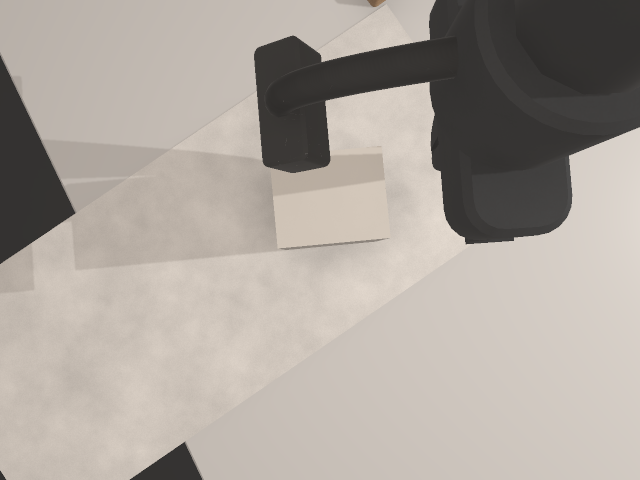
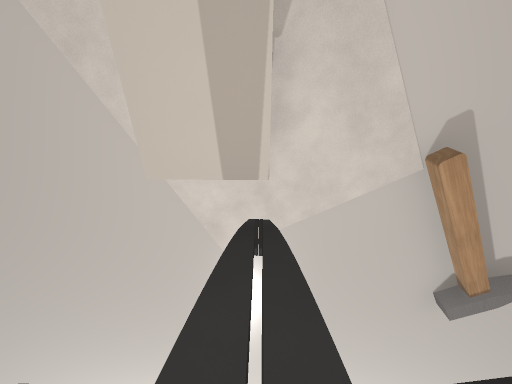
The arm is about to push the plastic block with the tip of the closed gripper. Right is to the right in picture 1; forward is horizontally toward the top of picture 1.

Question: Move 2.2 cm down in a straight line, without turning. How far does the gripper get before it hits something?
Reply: All the way
